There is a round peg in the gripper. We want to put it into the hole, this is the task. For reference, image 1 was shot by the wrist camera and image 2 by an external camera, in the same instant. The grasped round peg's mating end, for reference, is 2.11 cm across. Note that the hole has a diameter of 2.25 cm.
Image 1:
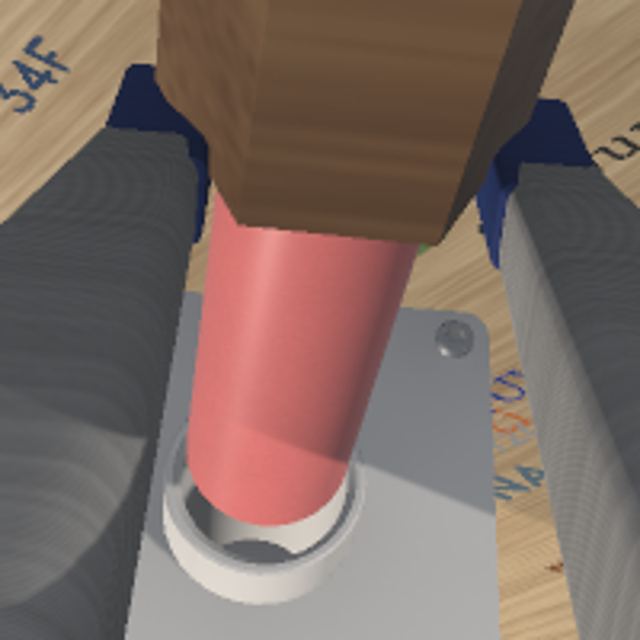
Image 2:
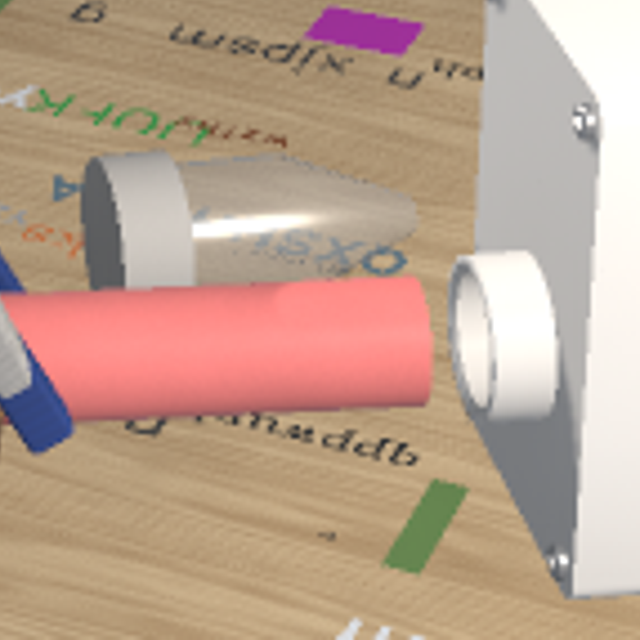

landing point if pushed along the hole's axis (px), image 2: (469, 337)
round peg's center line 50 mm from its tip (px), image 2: (116, 354)
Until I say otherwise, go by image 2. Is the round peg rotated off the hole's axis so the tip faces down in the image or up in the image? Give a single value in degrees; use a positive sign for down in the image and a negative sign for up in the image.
+1.4
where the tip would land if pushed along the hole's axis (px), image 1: (264, 477)
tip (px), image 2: (417, 341)
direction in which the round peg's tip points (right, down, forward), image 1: [-0.14, 0.60, 0.79]
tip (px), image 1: (268, 448)
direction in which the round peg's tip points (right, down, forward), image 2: [1.00, -0.03, 0.05]
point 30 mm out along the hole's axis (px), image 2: (290, 351)
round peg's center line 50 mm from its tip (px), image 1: (315, 231)
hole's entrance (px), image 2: (469, 339)
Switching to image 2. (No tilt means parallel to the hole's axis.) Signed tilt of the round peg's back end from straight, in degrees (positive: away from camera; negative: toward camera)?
+2.3°
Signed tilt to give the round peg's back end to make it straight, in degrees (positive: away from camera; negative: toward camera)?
-2.3°
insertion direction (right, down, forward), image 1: [-0.10, 0.61, 0.79]
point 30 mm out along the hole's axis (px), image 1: (277, 365)
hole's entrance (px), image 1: (265, 475)
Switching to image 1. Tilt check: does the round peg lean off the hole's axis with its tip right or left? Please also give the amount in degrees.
left, 2.7°
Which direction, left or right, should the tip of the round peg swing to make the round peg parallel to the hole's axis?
right
